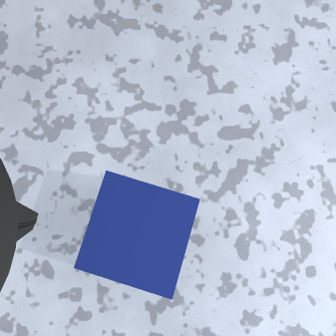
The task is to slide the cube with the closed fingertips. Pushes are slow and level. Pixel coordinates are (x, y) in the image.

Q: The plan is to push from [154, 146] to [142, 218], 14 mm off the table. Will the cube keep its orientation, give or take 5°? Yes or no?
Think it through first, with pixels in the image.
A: In the image, it goes mostly down.
The center of mass is at [139, 229].
The push's line passes through the center of mass.
Pushing down, through the center of mass, slides it with almost no turn.
Answer: Yes
